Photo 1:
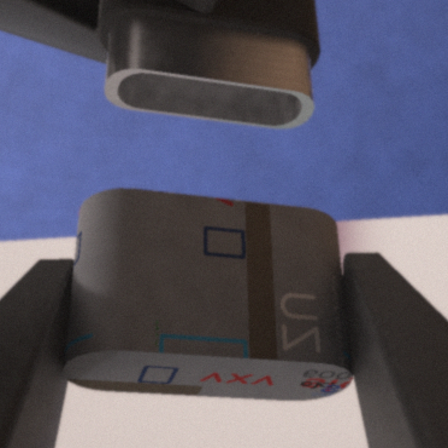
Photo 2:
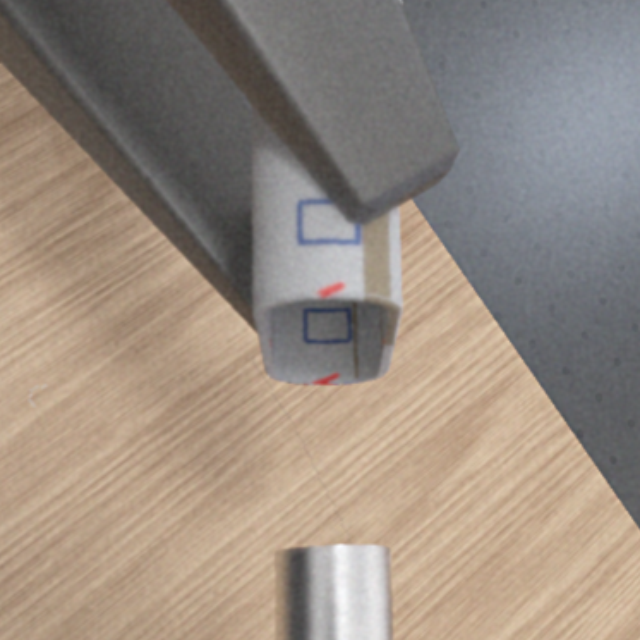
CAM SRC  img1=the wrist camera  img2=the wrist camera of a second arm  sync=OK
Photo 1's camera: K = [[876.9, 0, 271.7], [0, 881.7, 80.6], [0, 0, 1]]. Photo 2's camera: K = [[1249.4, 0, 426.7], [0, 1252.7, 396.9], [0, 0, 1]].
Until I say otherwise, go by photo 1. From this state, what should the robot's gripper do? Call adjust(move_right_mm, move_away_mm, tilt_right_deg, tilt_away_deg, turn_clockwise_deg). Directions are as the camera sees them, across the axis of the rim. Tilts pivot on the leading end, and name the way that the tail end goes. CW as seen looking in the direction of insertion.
adjust(0.2, 0.0, 0, 0, 0)

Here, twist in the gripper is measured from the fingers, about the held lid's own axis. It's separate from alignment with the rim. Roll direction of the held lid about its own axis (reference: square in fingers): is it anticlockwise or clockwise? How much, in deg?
Clockwise, 13.3°
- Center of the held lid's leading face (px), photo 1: (211, 221)
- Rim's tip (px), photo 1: (211, 100)
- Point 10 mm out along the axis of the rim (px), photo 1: (211, 149)
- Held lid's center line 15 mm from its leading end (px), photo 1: (211, 315)
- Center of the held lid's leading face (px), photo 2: (327, 347)
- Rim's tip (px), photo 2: (332, 560)
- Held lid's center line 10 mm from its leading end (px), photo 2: (326, 259)
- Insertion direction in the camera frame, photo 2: [0.04, 0.98, -0.20]
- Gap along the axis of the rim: 23.3 mm
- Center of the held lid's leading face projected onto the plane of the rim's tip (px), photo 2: (332, 560)
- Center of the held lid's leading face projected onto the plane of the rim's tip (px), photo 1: (210, 100)
